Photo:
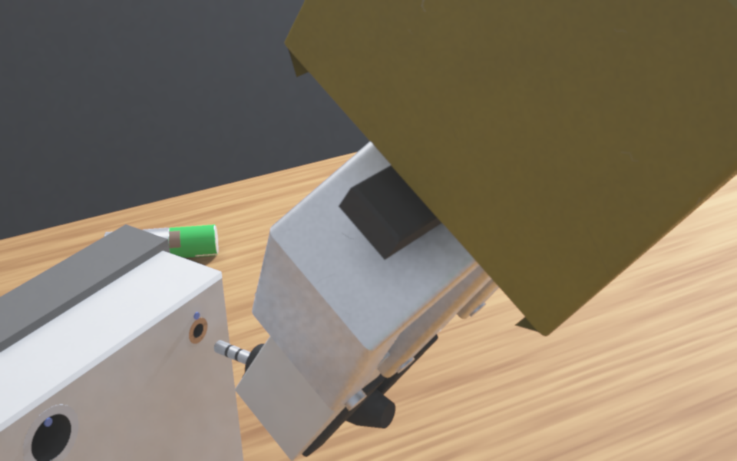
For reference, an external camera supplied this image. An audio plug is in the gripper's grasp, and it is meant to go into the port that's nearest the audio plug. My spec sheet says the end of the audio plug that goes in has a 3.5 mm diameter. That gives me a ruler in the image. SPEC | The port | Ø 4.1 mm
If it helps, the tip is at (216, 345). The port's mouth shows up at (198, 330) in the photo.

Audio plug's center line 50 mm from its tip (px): (371, 408)
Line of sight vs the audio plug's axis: 55°
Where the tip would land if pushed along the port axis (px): (204, 340)
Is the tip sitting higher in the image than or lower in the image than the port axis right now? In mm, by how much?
Lower, 1.9 mm
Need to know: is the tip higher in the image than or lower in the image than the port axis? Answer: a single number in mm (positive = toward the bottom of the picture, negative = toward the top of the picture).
1.9
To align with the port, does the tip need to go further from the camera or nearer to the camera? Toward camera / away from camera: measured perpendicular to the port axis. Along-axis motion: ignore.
Nearer
